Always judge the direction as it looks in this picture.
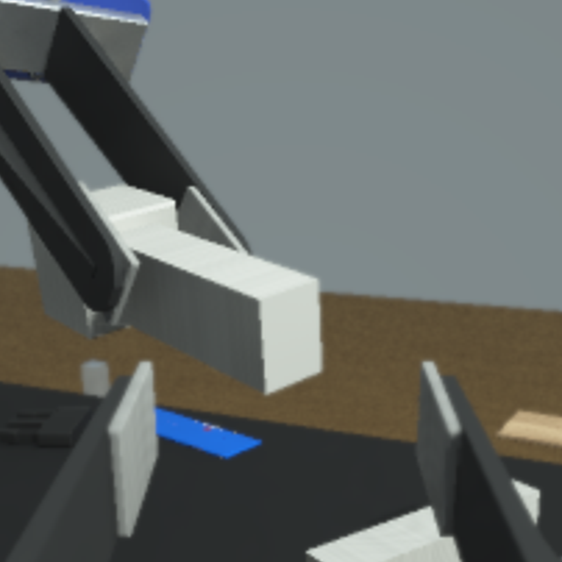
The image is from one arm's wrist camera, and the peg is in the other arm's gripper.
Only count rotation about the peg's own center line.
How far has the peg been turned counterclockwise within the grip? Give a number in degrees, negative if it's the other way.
13
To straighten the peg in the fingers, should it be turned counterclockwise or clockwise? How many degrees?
Clockwise, 13°
